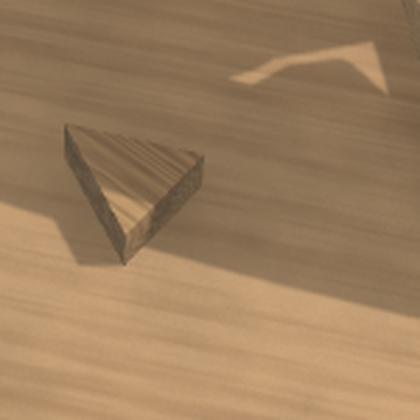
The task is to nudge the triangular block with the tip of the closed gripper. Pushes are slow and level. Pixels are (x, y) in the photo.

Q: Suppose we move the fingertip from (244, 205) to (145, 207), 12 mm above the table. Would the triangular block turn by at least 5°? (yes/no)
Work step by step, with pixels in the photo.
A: In the photo, it goes mostly left.
The center of mass is at (130, 186).
The push's line passes below the center of mass.
Pushing left, below the center of mass, turns it clockwise.
Answer: yes
